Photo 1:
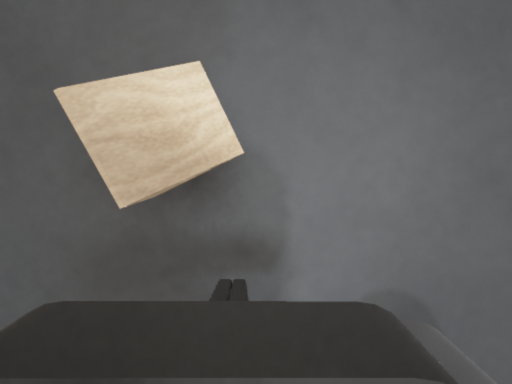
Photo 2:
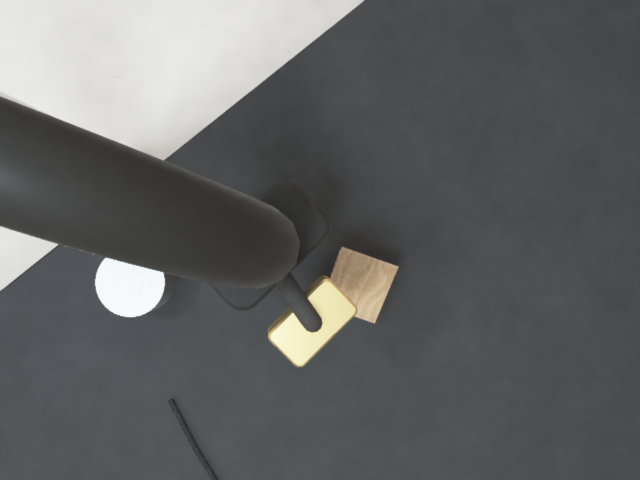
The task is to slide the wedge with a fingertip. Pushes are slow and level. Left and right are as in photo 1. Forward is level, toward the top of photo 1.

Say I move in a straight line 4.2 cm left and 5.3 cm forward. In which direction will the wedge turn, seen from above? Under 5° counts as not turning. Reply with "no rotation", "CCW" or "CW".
CW
